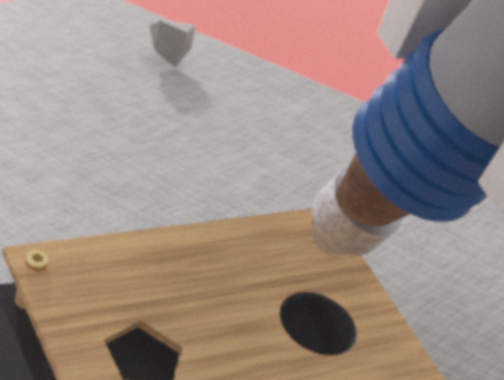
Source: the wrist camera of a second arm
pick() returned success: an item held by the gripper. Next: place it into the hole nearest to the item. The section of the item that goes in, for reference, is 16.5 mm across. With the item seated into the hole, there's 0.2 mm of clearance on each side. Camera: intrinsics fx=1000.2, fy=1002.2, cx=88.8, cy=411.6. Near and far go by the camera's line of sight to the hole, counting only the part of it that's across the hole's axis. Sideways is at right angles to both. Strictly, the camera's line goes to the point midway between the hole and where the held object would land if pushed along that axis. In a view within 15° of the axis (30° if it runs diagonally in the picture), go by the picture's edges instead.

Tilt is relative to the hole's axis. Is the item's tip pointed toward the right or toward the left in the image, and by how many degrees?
Toward the left, 12.9°
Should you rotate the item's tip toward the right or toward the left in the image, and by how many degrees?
Toward the right, 12.9°
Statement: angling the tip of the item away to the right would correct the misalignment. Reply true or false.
true
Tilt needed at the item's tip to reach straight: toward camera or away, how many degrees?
Toward, 5.8°
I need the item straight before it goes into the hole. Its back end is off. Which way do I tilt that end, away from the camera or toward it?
Away from the camera.
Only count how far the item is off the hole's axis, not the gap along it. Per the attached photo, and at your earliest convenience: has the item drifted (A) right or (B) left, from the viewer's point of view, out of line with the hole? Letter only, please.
B
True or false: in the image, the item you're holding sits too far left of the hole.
True
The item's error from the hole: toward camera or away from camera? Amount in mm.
Away from camera, 11 mm.
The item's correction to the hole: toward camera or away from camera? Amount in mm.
Toward camera, 11 mm.
